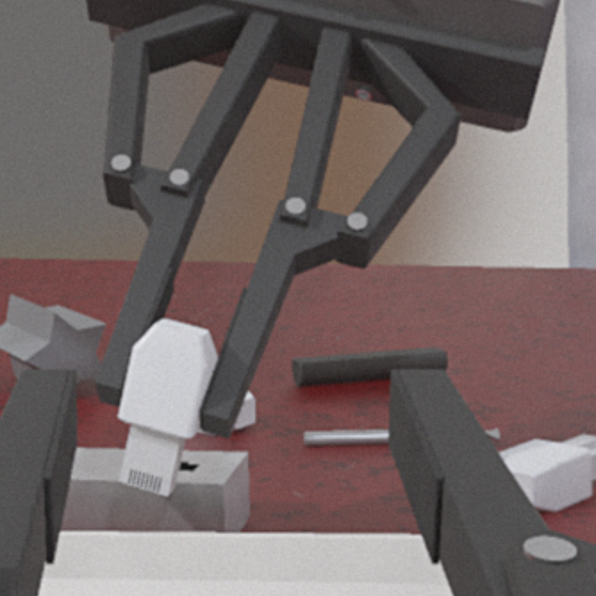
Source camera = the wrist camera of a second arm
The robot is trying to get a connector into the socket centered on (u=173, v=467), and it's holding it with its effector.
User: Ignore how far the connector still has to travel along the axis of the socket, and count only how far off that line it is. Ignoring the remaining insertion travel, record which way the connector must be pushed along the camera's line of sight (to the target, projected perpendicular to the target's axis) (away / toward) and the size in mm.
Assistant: Away, 21 mm

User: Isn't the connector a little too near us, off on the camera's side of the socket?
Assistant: Yes

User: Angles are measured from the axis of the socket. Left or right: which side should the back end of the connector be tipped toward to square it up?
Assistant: Left

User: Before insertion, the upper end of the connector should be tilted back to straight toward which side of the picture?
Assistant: Left

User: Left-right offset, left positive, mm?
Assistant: 6 mm

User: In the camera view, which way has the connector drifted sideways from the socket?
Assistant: To the left
